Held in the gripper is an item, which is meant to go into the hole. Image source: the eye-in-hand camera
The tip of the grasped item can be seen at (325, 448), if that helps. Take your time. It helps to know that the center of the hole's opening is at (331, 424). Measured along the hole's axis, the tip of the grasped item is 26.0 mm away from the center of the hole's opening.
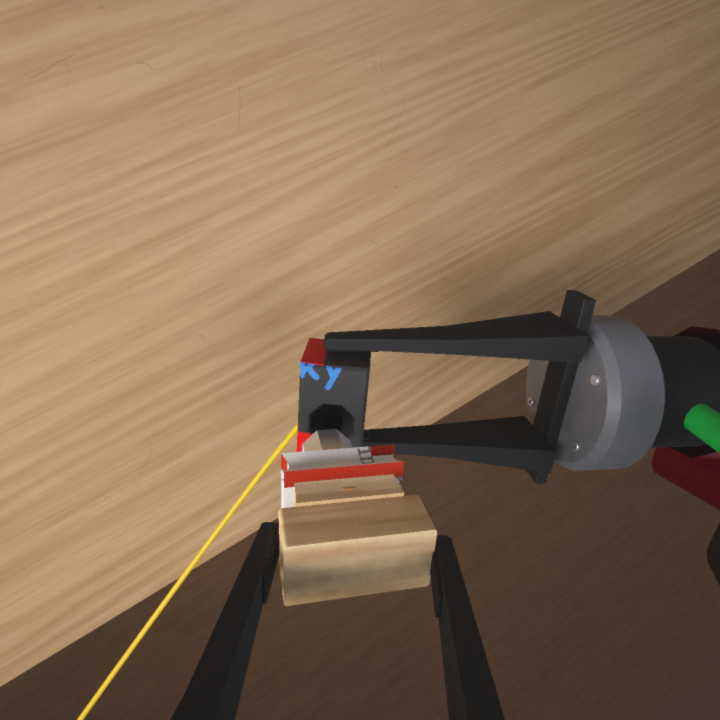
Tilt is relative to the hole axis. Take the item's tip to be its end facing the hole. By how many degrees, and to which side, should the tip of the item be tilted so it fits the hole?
15° to the right
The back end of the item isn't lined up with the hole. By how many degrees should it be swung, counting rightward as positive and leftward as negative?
-15°
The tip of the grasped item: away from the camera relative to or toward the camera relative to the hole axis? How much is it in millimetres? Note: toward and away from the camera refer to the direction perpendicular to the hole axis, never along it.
Toward, 5.0 mm
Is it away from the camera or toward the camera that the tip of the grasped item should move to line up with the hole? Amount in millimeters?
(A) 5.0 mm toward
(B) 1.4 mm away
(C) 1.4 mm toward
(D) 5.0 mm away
D
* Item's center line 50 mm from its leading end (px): (354, 547)
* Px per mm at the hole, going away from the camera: 2.1
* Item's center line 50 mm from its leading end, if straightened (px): (307, 547)
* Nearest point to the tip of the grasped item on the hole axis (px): (325, 460)
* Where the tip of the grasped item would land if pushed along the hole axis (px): (332, 414)
